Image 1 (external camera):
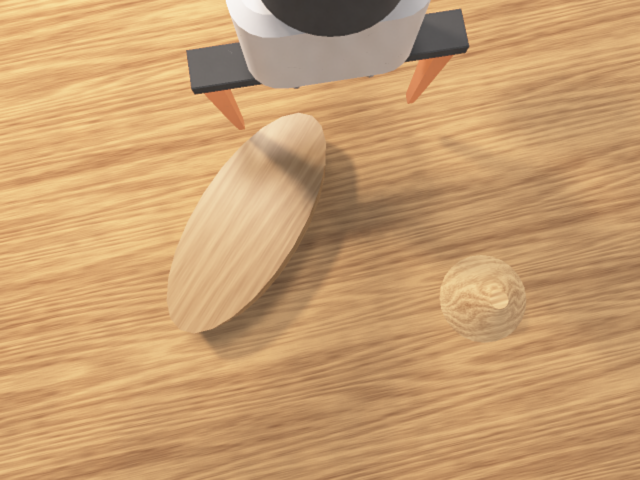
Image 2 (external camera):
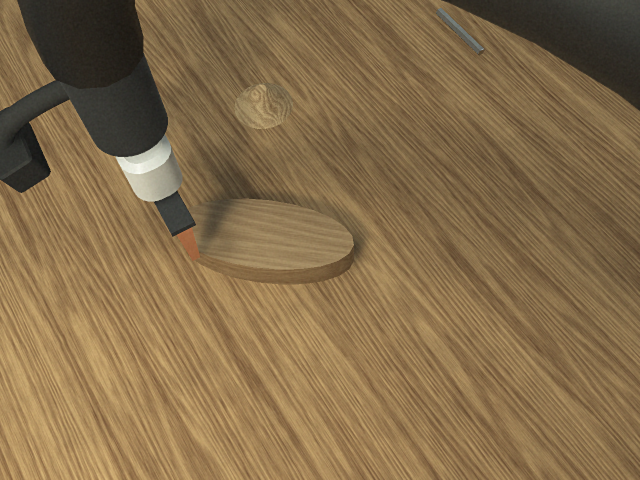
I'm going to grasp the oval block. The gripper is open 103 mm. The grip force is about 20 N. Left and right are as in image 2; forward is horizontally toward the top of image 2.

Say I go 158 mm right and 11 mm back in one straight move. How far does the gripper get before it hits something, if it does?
All the way
